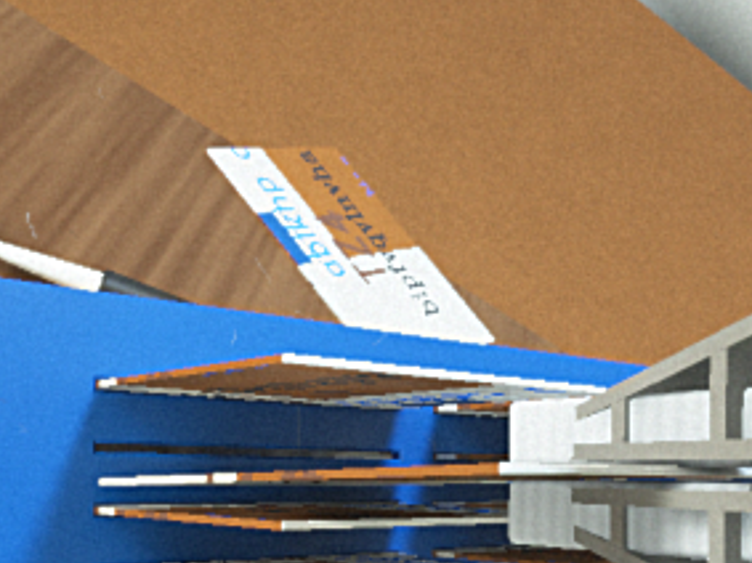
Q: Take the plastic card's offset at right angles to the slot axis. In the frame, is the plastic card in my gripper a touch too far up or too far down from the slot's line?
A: down
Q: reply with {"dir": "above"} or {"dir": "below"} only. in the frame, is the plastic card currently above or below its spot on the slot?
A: {"dir": "below"}
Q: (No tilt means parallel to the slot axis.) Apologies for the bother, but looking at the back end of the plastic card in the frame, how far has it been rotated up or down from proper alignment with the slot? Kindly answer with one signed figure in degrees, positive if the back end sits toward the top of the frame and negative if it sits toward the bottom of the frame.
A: +2°
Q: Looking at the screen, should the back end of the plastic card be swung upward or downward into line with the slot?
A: downward
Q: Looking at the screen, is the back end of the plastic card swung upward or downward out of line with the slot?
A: upward
